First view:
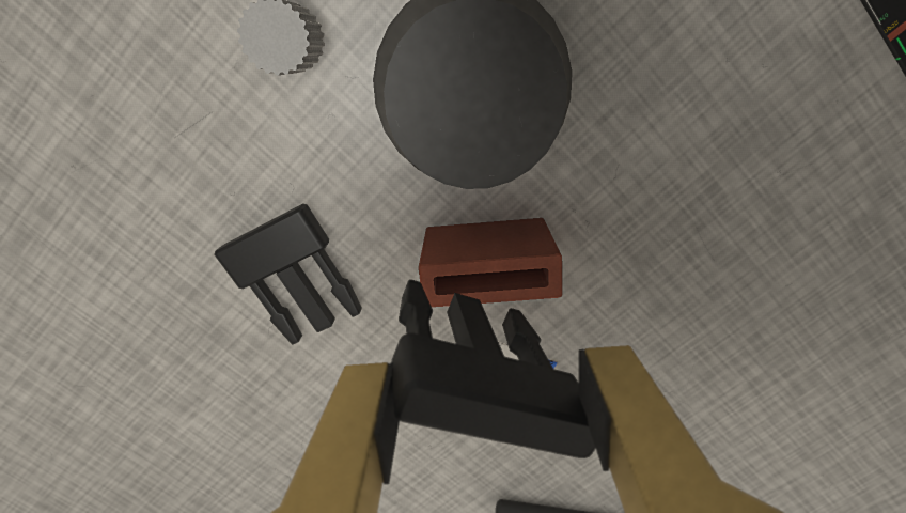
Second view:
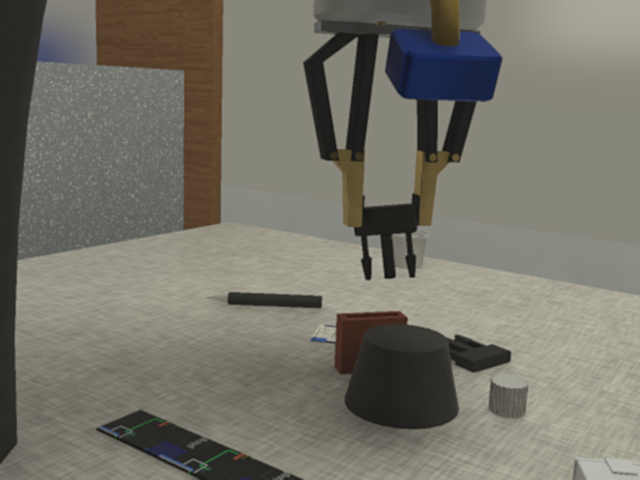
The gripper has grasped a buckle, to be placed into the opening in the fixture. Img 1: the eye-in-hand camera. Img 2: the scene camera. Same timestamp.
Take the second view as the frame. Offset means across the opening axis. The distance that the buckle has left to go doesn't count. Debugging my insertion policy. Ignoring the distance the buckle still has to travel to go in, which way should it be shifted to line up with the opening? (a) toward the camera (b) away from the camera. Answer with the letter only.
b
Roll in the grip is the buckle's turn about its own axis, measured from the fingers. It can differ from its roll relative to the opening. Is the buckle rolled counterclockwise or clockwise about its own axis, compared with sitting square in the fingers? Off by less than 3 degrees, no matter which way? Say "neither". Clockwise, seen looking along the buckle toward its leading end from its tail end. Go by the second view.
clockwise
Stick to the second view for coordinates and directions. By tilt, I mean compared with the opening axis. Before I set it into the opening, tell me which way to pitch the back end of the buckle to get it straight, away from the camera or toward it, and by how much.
Away from the camera by 3°
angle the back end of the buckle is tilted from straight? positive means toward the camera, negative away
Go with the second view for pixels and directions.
+3°
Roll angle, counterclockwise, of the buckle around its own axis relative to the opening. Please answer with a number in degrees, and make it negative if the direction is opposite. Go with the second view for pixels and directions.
-26
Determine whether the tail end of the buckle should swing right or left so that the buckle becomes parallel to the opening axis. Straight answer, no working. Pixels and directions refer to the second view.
right
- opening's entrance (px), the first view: (491, 281)
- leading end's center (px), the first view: (462, 304)
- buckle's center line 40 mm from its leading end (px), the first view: (499, 405)
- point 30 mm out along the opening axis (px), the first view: (497, 332)
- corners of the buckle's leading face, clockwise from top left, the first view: (408, 278), (521, 310), (513, 329), (401, 298)
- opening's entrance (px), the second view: (372, 315)
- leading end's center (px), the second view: (390, 277)
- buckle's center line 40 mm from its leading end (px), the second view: (384, 215)
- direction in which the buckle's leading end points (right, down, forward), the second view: [0.12, 0.96, 0.24]
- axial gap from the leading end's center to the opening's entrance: 26 mm
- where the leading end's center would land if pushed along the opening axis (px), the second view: (387, 318)
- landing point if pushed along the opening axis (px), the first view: (462, 264)
